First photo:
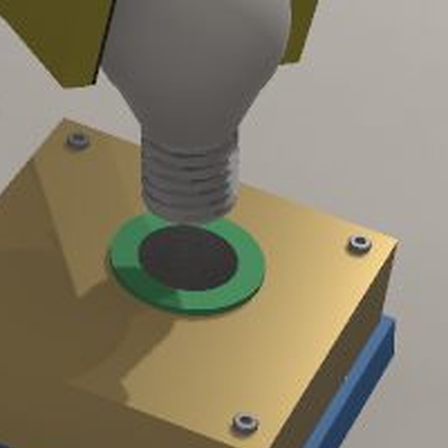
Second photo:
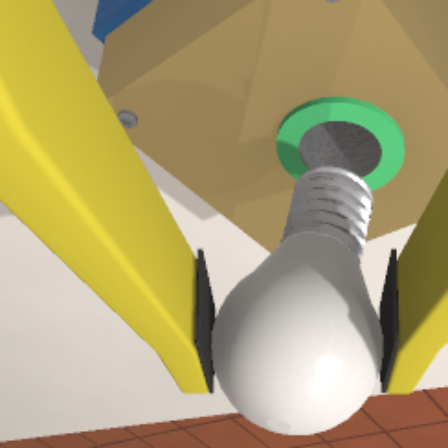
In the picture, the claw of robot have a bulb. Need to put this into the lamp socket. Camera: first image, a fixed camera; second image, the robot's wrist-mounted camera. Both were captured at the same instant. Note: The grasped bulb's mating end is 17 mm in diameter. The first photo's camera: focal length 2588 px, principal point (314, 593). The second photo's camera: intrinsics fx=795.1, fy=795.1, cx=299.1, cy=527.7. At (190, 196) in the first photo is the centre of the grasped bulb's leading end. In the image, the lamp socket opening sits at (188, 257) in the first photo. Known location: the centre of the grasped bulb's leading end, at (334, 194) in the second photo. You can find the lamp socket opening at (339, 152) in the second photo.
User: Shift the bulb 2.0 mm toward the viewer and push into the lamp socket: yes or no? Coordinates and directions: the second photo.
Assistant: No. That move goes the wrong way. Swing the bulb's back end 6 degrees to the right and 3 degrees away from the viewer, pivoting on its leading end. Move the bulb 2.0 mm away from the viewer. Then push it straight in.
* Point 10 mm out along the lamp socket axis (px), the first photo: (194, 213)
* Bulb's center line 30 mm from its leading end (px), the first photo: (189, 52)
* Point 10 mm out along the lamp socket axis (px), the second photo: (335, 192)
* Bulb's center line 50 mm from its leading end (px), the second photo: (282, 408)
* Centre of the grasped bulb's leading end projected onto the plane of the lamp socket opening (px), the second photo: (340, 145)
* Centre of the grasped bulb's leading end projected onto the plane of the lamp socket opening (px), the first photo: (182, 250)
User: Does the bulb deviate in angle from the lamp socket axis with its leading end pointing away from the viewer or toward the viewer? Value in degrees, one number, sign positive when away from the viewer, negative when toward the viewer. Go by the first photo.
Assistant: +1
